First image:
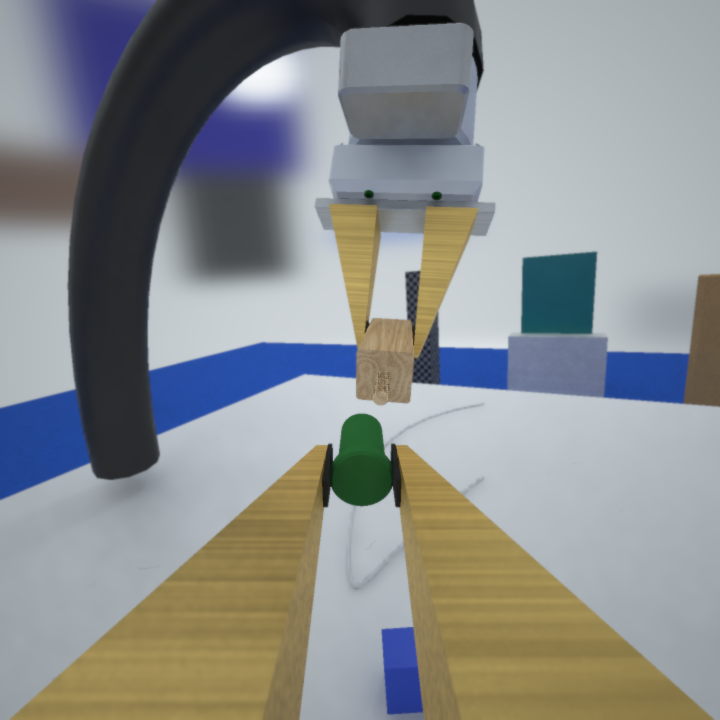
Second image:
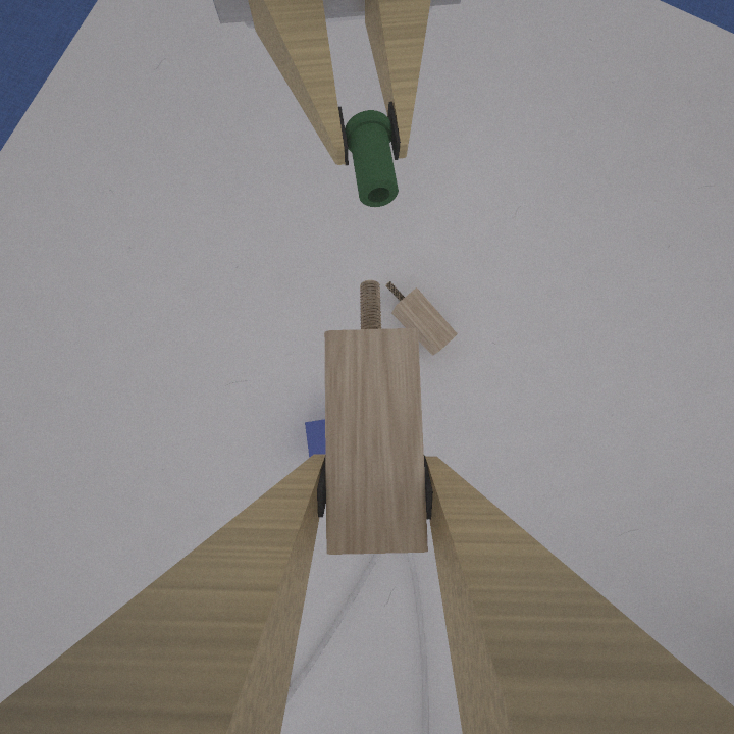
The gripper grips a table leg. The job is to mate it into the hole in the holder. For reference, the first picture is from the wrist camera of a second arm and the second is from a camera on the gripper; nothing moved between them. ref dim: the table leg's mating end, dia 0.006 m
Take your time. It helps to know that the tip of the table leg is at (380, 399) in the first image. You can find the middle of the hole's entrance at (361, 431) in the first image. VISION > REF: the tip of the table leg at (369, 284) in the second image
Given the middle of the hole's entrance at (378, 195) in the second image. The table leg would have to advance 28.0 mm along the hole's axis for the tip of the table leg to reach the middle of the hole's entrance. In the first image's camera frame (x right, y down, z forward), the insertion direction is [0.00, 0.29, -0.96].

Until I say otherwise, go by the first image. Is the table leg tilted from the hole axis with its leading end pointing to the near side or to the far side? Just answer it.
Far side
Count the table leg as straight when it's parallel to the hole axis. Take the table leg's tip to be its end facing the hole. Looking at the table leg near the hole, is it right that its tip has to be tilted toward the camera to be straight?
Yes
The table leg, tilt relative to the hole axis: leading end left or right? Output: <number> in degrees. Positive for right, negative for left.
-8
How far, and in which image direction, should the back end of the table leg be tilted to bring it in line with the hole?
8° to the left
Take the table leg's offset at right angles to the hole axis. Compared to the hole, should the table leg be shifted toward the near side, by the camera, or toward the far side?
Toward the near side, 2 mm.
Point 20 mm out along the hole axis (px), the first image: (361, 403)
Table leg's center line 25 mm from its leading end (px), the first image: (384, 371)
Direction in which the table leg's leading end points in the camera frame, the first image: [-0.12, 0.38, -0.92]
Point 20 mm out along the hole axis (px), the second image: (389, 254)
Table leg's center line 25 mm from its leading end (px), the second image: (372, 366)
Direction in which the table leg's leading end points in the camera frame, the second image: [-0.02, -0.95, 0.32]
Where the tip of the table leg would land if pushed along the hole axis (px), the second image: (356, 201)
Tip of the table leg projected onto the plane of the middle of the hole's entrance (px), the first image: (384, 436)
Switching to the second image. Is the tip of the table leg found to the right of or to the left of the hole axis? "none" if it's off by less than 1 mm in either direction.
Left
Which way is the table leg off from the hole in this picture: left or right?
left
